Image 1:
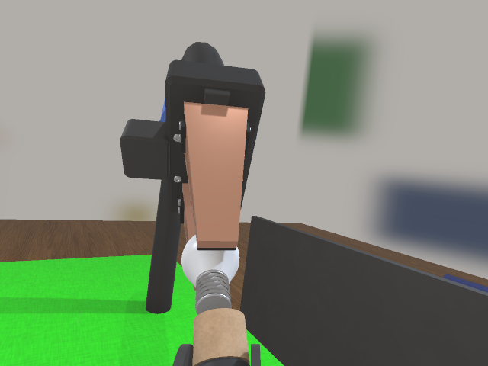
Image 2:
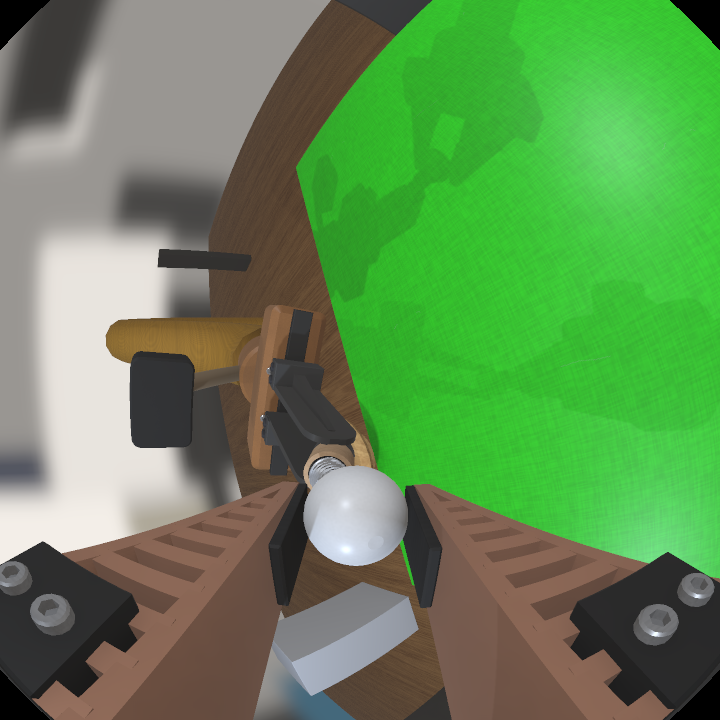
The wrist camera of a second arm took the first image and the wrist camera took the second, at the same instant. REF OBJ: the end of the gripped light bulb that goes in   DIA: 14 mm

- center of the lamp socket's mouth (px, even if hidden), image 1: (219, 320)
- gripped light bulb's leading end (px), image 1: (213, 308)
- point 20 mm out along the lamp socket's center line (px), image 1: (217, 271)
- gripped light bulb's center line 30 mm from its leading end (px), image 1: (210, 259)
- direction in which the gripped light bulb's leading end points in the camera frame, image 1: [0.15, 0.37, -0.92]
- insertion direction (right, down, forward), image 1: [0.11, 0.66, -0.74]
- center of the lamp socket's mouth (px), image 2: (328, 475)
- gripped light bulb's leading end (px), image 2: (327, 474)
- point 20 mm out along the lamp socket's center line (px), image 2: (322, 498)
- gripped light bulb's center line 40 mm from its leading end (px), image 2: (369, 533)
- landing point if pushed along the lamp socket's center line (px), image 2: (328, 470)
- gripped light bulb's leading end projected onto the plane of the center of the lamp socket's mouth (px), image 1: (214, 320)
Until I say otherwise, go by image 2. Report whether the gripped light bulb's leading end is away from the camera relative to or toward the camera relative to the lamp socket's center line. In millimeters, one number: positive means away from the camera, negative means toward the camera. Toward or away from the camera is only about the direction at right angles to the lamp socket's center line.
-2
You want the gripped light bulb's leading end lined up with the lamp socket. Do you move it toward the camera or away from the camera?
away
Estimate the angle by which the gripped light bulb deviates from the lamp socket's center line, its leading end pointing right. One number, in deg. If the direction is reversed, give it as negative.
-19
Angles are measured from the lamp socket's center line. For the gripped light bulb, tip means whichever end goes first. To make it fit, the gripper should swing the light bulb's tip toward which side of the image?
Right
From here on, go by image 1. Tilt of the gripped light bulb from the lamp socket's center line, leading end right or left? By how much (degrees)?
right, 1 degree
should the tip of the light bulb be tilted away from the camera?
yes
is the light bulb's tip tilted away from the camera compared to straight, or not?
no
